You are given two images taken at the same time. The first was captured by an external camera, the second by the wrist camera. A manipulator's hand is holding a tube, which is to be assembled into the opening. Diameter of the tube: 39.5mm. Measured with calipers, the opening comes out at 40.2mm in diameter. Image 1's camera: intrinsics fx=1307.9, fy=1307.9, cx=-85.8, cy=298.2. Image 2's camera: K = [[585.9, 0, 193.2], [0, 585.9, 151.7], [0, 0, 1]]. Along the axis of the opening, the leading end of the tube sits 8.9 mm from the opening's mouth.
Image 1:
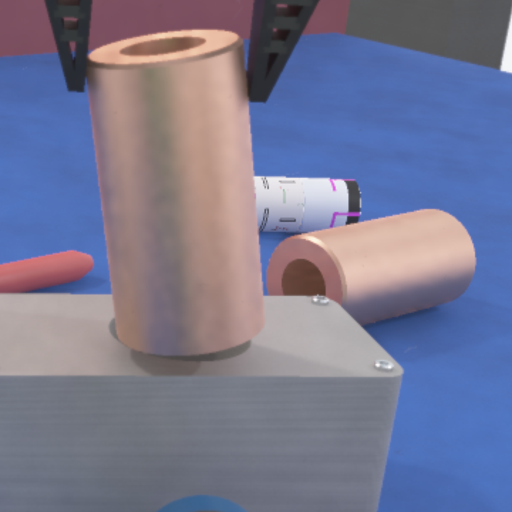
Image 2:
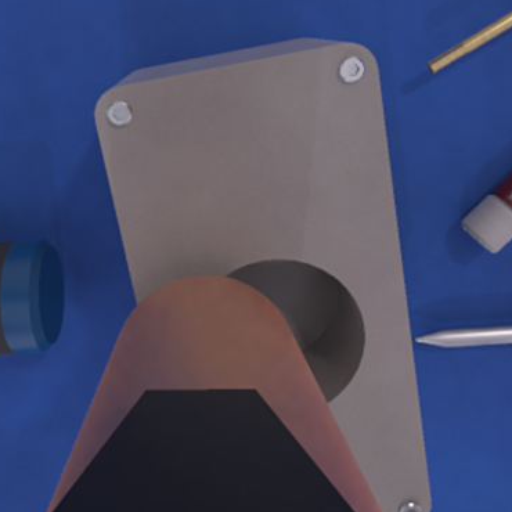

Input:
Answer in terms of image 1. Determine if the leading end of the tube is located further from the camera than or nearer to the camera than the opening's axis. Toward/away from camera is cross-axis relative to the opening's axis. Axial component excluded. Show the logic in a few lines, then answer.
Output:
Image 1: tip at (189, 325), opening at (179, 332)
Image 2: tip at (206, 367), opening at (277, 341)
Let g be the gap along the axis, d the offset away from image 1's camera, and s the offset to the right in image 1
s ≈ 2.6 mm
In image 1 it looks 2.2 mm out along the axis: 0.93 g + 0.37 d = 2.2
In image 2 it looks -16.0 mm across the axis (right is positive): 0.93 d - 0.36 s = -16.0
Solving: g = 8.8 mm, d = -16.2 mm
Answer: nearer
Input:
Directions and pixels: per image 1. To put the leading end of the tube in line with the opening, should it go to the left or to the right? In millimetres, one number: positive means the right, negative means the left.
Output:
-2.6
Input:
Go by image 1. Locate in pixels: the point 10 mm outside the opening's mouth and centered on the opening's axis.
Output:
(183, 300)
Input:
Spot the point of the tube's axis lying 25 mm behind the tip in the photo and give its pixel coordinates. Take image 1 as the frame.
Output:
(181, 238)
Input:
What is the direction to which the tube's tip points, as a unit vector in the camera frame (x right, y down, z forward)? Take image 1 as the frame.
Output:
[0.16, 0.93, 0.34]
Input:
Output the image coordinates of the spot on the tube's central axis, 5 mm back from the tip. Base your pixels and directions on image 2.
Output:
(206, 376)
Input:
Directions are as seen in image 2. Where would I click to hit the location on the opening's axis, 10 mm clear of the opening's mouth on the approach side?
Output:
(283, 366)
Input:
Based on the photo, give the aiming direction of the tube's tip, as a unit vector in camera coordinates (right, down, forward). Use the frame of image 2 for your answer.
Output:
[0.01, -0.01, 1.00]
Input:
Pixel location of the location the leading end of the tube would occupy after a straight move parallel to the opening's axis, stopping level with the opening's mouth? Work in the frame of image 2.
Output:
(205, 344)
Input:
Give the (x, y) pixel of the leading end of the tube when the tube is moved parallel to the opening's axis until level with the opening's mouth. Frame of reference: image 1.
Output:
(186, 355)
